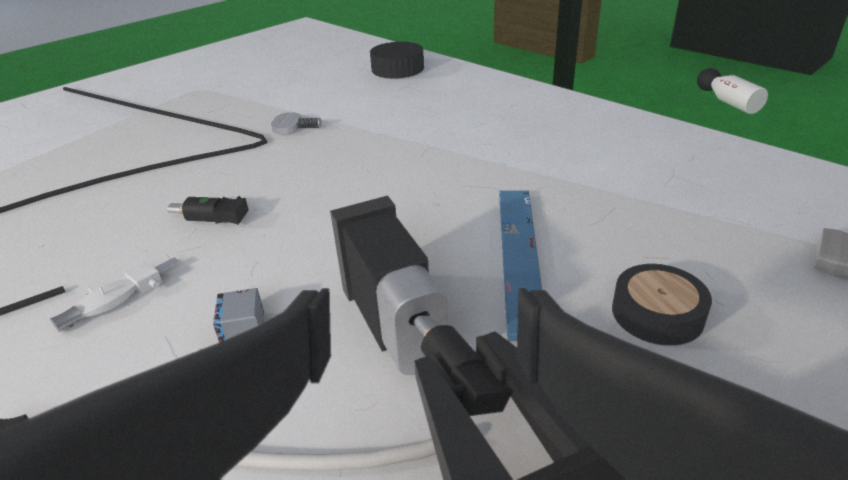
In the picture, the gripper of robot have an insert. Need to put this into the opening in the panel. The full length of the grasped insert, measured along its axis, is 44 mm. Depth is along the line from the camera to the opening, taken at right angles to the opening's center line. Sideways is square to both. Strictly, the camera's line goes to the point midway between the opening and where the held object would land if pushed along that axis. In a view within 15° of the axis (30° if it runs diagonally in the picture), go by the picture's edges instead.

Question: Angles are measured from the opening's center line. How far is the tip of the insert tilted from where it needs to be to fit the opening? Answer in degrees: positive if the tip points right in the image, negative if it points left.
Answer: -5°

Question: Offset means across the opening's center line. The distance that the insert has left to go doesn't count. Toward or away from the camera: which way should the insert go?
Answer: Away from the camera

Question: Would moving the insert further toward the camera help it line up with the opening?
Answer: No

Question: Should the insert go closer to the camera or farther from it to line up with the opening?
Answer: Farther

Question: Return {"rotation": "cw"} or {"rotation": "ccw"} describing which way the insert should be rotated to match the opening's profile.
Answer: {"rotation": "ccw"}

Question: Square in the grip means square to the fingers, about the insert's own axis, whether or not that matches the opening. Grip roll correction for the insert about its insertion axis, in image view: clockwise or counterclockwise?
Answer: counterclockwise

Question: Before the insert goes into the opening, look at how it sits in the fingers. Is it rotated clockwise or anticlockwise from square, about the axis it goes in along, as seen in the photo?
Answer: It's rotated clockwise from square.

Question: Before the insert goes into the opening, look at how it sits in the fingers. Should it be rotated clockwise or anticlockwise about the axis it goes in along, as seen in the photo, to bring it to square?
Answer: It should be rotated anticlockwise.
